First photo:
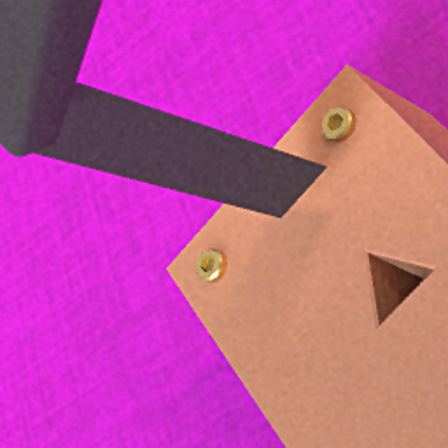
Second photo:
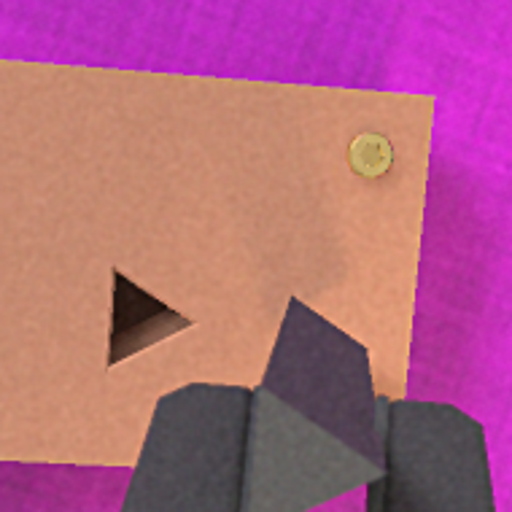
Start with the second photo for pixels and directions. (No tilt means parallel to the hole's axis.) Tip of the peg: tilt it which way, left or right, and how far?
13° to the left

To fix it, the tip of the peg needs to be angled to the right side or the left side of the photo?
It needs to be angled to the left side.

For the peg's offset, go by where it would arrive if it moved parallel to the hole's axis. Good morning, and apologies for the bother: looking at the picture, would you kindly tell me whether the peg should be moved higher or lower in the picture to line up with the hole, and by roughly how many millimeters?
Higher, by 1.6 mm

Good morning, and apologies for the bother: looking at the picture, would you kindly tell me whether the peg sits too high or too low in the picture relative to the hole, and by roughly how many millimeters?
Too low, by 1.6 mm

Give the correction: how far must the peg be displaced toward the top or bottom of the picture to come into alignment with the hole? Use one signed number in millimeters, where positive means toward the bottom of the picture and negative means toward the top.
-1.6 mm

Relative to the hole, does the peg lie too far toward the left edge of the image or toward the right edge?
It lies too far toward the right edge.

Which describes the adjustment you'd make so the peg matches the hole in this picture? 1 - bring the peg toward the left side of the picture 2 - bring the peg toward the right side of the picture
1
